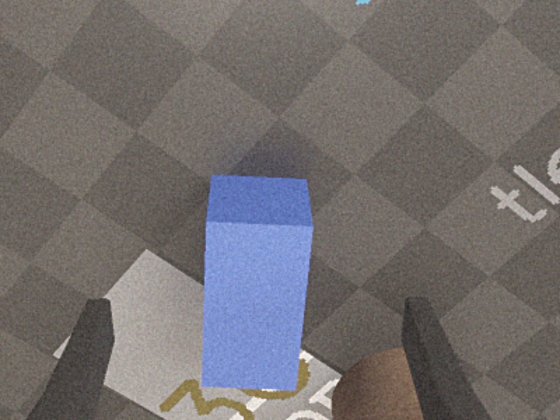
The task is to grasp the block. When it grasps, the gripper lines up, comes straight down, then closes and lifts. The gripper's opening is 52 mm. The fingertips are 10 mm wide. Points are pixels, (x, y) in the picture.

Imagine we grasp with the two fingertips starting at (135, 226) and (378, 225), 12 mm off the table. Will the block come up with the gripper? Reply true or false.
true
